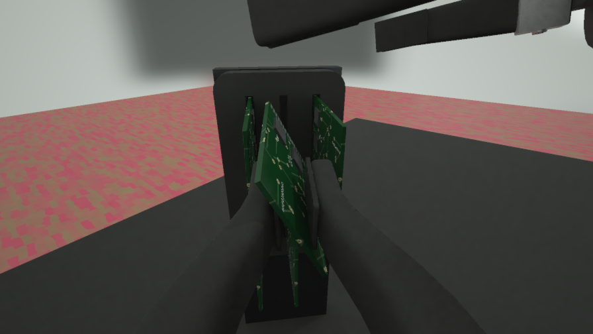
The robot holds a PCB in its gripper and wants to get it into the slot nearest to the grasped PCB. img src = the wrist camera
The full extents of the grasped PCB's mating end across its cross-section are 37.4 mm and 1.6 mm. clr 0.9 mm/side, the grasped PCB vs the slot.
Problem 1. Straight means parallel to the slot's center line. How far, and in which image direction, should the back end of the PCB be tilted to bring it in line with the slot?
5° to the right
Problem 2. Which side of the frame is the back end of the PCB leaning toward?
Left
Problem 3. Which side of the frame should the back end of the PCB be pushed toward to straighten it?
Right
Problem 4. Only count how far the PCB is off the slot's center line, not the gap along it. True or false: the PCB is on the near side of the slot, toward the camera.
True
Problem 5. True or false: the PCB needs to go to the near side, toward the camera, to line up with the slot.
False
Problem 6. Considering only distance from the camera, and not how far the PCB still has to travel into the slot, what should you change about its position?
Move it farther from the camera
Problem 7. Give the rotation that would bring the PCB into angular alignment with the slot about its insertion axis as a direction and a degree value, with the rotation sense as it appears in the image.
clockwise 27 deg
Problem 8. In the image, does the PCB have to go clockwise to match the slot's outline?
Yes.
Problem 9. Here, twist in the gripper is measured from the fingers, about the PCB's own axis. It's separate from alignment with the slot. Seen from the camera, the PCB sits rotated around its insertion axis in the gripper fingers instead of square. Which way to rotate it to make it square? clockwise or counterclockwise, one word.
clockwise
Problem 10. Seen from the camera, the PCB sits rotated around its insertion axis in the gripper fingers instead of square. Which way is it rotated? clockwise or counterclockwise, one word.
counterclockwise
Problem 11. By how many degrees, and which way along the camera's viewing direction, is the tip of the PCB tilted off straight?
4° toward the camera
